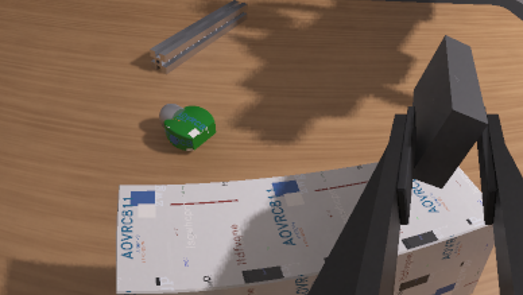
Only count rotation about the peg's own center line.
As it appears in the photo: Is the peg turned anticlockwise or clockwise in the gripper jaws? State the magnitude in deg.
clockwise, 27.9°
